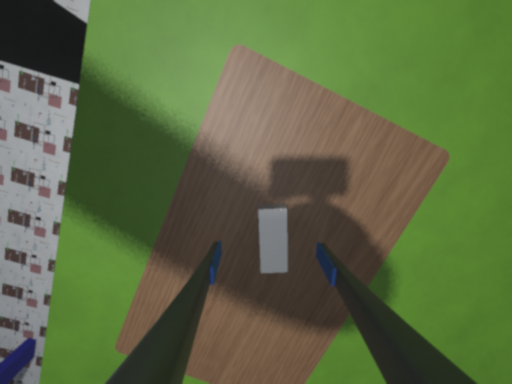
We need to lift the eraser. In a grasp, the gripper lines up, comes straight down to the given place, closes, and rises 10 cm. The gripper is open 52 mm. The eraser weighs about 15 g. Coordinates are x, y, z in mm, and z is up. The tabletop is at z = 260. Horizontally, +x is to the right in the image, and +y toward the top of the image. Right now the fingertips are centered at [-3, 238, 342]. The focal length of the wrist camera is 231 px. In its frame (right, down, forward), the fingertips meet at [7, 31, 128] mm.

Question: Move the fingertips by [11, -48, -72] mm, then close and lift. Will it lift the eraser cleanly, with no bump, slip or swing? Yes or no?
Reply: Yes

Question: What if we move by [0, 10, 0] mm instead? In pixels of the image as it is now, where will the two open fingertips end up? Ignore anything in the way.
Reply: [221, 230] and [317, 232]

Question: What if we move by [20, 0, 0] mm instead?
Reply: [258, 247] and [352, 248]

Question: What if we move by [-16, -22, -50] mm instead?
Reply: [210, 243] and [277, 244]

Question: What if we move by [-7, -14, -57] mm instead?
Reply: [222, 230] and [287, 231]

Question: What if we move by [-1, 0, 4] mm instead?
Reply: [218, 251] and [315, 252]

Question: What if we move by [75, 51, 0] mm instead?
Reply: [367, 154] and [469, 156]

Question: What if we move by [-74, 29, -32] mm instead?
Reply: [113, 184] and [193, 186]
